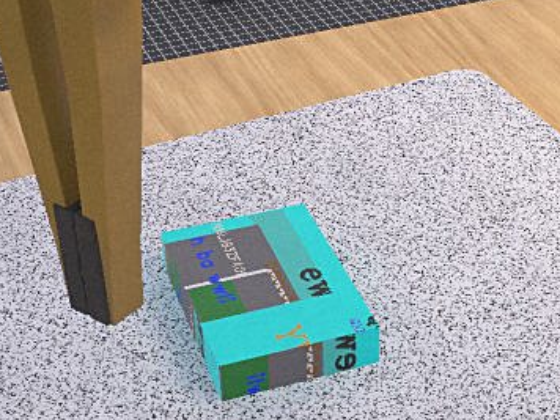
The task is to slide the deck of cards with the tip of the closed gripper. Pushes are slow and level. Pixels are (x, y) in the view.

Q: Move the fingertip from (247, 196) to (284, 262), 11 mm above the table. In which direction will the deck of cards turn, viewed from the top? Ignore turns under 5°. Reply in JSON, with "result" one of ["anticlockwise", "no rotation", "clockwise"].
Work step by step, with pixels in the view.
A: In the view, it goes mostly down.
The center of mass is at (265, 295). Projected to the push's height, it's at (265, 289).
The push's line passes right of the center of mass.
Pushing down, right of the center of mass, turns it clockwise.
Answer: {"result": "clockwise"}
